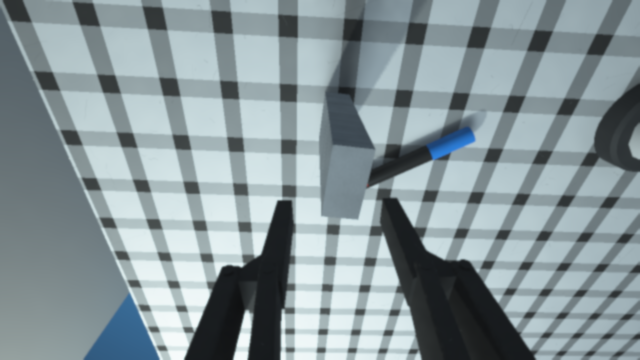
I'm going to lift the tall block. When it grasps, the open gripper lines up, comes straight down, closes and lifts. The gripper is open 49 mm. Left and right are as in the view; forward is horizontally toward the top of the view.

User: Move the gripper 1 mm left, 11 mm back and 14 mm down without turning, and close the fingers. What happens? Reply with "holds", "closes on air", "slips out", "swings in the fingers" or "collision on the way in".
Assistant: holds
